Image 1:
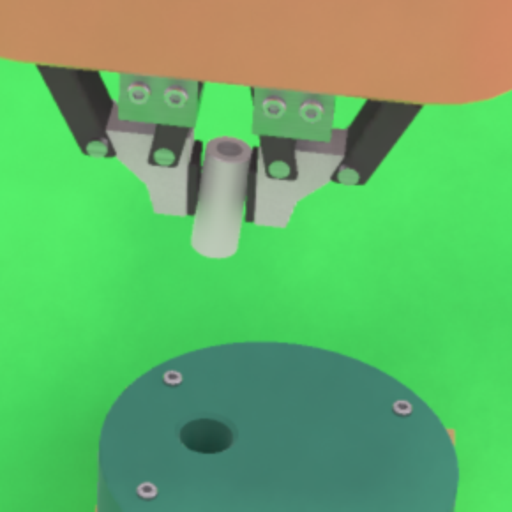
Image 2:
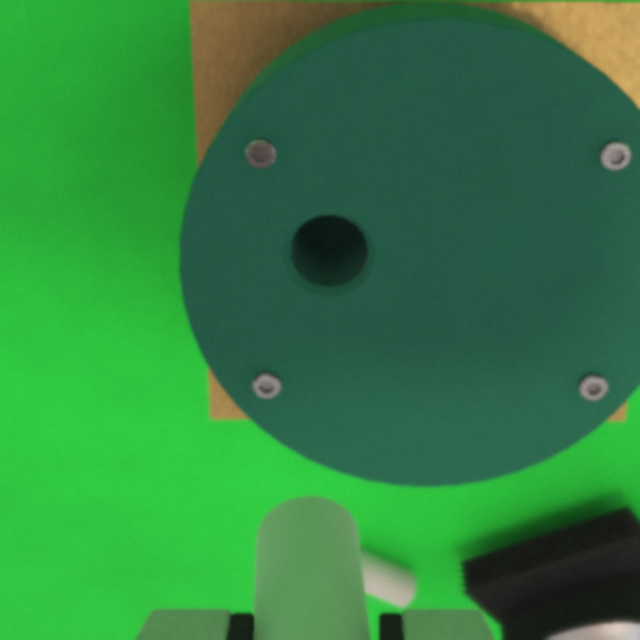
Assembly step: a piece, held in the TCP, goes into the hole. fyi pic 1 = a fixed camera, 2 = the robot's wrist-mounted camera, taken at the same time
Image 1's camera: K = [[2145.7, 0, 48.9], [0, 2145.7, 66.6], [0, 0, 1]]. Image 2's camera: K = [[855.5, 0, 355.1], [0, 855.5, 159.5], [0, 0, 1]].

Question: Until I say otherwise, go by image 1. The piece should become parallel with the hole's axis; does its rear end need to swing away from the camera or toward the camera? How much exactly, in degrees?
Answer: 1° away

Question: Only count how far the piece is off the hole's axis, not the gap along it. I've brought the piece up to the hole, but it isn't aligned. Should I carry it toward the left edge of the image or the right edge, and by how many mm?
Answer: The right edge, 0.9 mm

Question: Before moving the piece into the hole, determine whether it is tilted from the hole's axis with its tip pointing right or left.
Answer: left

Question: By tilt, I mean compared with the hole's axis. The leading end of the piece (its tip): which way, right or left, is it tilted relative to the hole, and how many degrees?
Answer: Left, 4°

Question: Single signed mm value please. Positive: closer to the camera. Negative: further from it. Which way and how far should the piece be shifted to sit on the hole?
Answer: -6.0

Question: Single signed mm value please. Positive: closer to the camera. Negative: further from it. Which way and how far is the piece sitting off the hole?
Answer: 6.0

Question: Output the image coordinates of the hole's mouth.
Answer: (206, 432)

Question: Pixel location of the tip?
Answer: (214, 244)

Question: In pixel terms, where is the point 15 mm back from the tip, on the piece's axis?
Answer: (222, 191)

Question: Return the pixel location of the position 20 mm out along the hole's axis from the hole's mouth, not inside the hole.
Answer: (210, 368)

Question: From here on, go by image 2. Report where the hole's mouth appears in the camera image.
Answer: (328, 254)

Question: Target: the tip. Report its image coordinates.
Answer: (307, 539)

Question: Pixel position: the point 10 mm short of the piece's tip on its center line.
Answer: (310, 615)

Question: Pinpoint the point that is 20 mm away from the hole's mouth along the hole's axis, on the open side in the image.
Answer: (324, 307)

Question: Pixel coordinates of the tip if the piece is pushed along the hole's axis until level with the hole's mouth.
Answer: (326, 286)

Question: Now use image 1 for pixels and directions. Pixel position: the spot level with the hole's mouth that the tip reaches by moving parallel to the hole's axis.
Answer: (201, 448)

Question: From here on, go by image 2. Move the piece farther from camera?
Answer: No

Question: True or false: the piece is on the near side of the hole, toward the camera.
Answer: False
